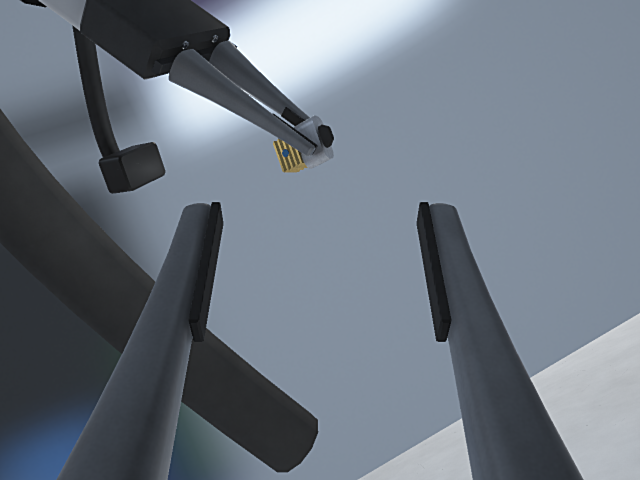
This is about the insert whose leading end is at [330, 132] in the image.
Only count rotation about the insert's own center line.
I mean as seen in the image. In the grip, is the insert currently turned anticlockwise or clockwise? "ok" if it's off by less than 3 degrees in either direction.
Clockwise

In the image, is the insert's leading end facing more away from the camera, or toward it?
Toward

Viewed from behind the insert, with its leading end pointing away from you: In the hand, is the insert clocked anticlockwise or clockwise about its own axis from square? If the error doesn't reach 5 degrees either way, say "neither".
Anticlockwise

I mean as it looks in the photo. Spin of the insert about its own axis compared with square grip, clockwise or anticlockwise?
Clockwise
